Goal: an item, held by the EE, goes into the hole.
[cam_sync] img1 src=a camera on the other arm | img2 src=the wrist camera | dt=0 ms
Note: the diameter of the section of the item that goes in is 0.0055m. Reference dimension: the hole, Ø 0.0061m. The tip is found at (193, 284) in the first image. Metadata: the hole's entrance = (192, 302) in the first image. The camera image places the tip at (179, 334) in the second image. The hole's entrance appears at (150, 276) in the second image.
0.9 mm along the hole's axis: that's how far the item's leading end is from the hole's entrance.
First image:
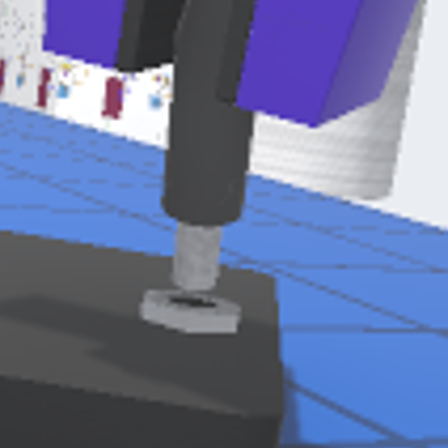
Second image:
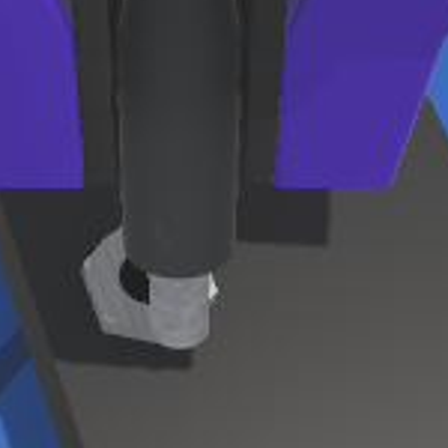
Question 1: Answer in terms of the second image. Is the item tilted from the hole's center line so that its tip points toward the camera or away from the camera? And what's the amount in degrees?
toward, 20°
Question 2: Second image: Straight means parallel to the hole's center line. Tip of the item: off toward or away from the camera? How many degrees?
Toward, 20°
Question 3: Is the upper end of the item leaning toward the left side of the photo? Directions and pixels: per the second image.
Yes
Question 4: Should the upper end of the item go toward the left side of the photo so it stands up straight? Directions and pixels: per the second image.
No
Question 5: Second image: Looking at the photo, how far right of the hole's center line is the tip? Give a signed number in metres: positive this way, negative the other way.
0.0038
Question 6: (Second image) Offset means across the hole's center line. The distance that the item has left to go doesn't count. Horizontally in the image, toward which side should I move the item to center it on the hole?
The left.
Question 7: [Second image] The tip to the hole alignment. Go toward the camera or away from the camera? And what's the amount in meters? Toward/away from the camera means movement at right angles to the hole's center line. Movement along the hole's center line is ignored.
away, 0.0059 m
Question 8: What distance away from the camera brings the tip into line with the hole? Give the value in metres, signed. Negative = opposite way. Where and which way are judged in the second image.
0.0059
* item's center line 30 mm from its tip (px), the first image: (218, 57)
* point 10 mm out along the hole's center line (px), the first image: (205, 219)
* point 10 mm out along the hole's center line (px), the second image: (159, 222)
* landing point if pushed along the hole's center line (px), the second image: (178, 338)
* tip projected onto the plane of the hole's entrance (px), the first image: (192, 291)
